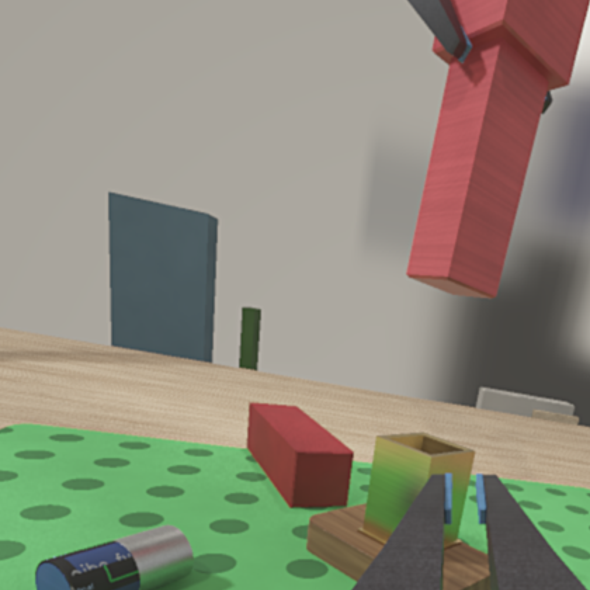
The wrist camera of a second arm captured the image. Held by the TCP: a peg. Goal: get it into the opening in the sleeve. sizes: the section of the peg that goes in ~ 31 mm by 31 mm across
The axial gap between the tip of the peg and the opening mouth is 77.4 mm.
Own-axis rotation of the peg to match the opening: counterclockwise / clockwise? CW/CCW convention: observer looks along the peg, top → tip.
counterclockwise
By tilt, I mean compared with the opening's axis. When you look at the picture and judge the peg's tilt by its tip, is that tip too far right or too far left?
The tip is too far left.
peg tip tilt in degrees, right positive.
-3
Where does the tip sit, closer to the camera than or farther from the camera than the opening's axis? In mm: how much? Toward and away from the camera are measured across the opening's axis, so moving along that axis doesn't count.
Can't tell exactly from this view: somewhere between 16 mm closer and 2 mm closer. A closer look or another angle would help.
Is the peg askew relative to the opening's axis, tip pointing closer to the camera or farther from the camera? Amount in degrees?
5° closer
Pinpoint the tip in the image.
[450, 288]
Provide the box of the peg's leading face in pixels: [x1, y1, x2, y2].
[408, 277, 491, 298]
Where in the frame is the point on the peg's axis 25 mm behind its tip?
[463, 232]
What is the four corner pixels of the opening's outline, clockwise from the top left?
[385, 436], [423, 433], [467, 449], [430, 454]
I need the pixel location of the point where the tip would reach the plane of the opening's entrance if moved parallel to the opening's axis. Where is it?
[423, 445]
